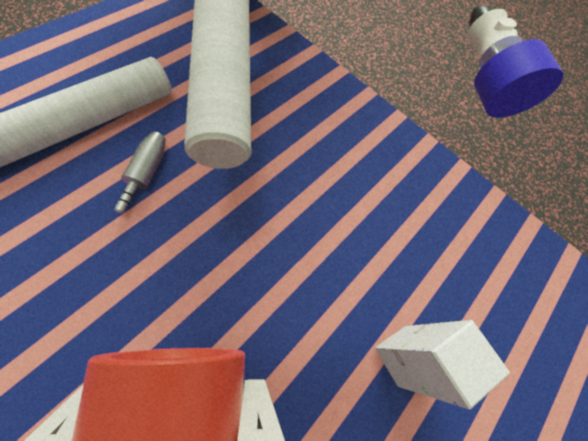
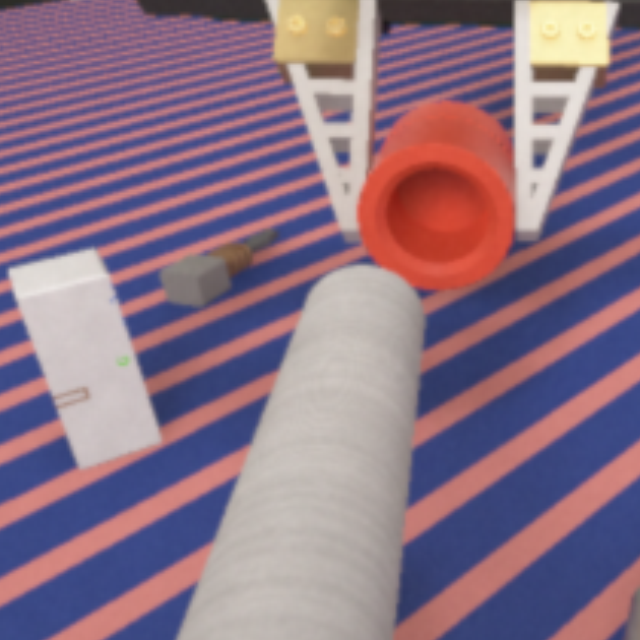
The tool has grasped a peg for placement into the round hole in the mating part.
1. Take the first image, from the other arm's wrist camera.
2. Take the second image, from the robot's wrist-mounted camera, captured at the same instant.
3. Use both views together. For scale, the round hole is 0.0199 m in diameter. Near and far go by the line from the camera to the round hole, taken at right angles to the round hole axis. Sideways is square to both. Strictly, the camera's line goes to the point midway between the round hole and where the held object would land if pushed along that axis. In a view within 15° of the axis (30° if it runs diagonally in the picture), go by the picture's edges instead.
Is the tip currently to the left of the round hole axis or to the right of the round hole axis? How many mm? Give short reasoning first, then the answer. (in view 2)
Tip at (365,316), round hole at (436,220)
Gap along the axis ≈ 48.3 mm
Pushed straight in, it lands at (404,207)
Its miss has a component of 34.8 px to the left
Scale that way ≈ 5.29 px/mm
Offset = 34.8 / 5.29 = 6.6 mm
Answer: Left, 6.6 mm
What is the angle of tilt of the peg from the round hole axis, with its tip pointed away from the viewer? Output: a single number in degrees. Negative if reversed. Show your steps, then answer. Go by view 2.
If it were straight, the peg would be seen about 27° from end-on
It's seen about 25° from end-on
Its tail end leans 27 - 25 = 2° toward the viewer, so its tip points away from the viewer
Answer: +2
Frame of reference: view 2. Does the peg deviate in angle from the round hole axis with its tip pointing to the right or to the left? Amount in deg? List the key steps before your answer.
Tip at (365,316)
50 mm back along its center line: (317,521)
If it were straight, that would be at (289,532)
The difference has a component of 23.8 px to the right
At about 10.24 px/mm, that's 23.8 / 10.24 = 2.3 mm
Its tail end leans asin(2.3 / 50) = 3° that way, so its tip points to the left
Answer: Left, 3 deg
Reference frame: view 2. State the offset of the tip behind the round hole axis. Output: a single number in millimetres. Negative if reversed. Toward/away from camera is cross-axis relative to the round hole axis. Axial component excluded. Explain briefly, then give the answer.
View 2: tip at (365,316), round hole at (436,220)
View 1: tip at (218,155), round hole at (173,353)
Let g be the gap along the axis, d the offset away from view 2's camera, and s the offset to the right in view 2
s ≈ -6.6 mm
In view 2 it looks 16.5 mm out along the axis: 0.36 g + 0.93 d + 0.04 s = 16.5
In view 1 it looks 47.8 mm out along the axis: 1.0 g + 0.06 d + 0.05 s = 47.8
Solving: g = 48.2 mm, d = -0.6 mm
Answer: -0.6
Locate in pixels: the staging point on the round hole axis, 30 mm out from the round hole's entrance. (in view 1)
(190,222)
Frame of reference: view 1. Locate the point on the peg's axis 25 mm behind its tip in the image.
(220,80)
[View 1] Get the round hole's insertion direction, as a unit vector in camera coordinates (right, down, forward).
[0.01, 0.94, -0.35]
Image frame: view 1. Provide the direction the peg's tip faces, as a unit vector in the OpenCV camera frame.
[0.06, 0.94, -0.32]
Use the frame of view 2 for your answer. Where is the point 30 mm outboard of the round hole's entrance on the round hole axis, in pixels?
(421,282)
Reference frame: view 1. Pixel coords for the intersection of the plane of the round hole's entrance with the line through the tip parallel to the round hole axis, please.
(199,354)
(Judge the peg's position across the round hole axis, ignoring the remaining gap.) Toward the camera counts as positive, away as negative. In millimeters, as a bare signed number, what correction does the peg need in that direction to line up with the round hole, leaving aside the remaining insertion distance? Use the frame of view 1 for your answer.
-4.1
